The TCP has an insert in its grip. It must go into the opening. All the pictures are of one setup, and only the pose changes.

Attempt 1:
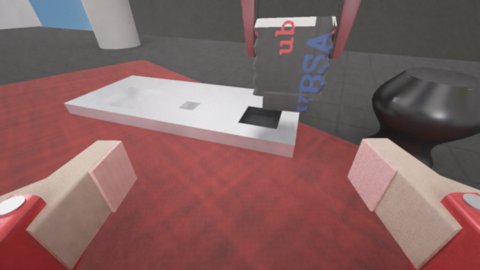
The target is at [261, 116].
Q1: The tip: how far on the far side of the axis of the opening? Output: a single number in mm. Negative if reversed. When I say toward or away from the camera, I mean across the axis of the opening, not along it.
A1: 0

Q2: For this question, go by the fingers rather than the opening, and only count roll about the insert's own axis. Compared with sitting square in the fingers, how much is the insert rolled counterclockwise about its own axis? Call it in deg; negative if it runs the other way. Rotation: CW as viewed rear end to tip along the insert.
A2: 1
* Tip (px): [285, 104]
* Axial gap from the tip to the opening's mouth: 10 mm

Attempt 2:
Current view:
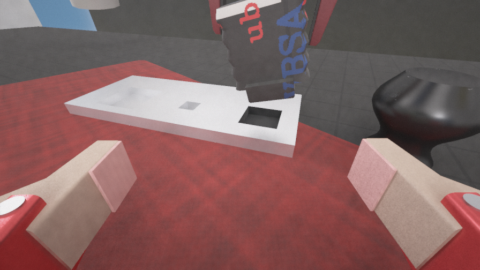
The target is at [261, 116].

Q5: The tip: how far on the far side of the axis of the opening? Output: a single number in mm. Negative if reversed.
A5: -5

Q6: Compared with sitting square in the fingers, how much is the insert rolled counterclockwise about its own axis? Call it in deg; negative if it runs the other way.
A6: 6
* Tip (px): [272, 90]
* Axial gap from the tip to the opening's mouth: 20 mm

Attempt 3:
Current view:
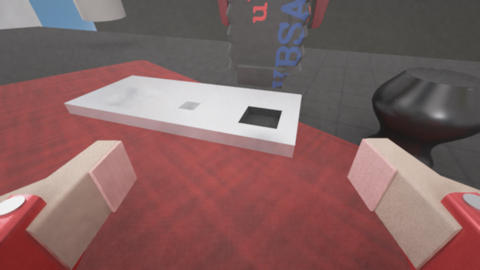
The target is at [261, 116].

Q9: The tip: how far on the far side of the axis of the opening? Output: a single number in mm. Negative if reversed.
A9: 0

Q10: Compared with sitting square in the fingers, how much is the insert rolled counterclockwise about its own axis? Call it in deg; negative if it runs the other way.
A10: 0
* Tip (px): [263, 79]
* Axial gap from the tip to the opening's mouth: 24 mm

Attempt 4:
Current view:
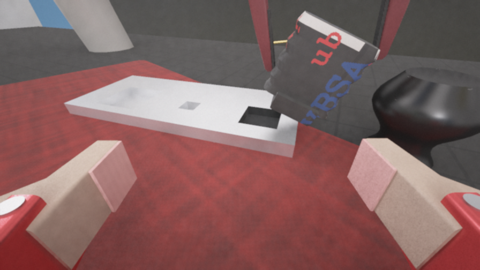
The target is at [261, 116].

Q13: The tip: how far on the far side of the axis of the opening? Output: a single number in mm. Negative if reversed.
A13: -3

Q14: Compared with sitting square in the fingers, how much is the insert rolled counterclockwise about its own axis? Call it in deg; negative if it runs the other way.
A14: -1
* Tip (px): [289, 107]
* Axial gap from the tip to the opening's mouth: 9 mm

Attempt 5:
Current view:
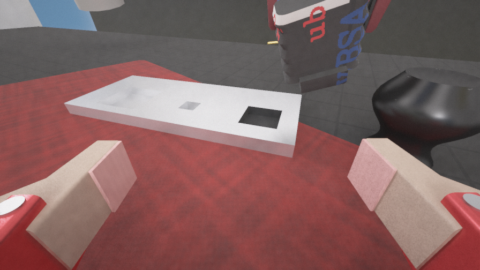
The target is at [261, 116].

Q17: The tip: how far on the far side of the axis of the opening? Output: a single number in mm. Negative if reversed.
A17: 15

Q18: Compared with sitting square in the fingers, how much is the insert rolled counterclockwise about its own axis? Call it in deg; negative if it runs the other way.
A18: 15
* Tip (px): [318, 75]
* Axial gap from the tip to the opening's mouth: 24 mm

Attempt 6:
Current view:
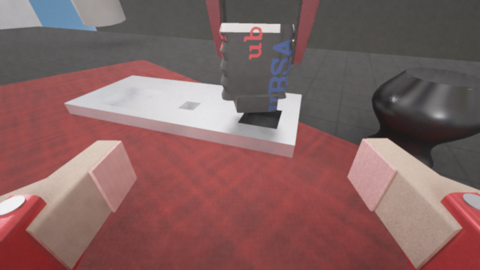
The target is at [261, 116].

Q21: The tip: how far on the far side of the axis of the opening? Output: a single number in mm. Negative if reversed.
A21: 1

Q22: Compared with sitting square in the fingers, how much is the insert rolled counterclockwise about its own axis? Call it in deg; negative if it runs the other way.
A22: 26
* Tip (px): [252, 105]
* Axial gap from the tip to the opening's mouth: 7 mm

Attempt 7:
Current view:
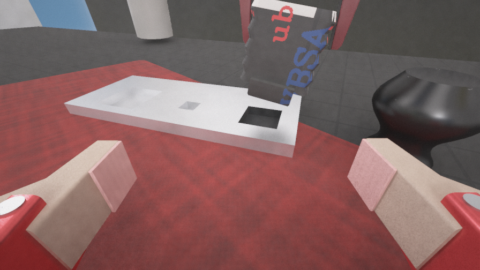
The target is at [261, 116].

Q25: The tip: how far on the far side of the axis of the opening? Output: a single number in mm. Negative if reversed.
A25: 0

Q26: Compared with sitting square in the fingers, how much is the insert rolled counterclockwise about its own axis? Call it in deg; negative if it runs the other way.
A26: 10
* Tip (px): [271, 93]
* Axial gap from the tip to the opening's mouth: 16 mm

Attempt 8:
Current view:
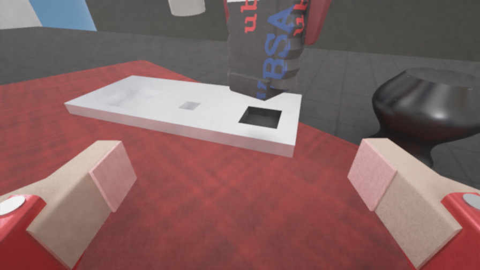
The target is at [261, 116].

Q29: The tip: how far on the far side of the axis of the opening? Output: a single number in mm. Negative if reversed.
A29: -7

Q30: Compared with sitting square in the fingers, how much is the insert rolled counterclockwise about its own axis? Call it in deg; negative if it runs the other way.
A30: 0
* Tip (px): [259, 91]
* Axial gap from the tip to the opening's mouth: 20 mm
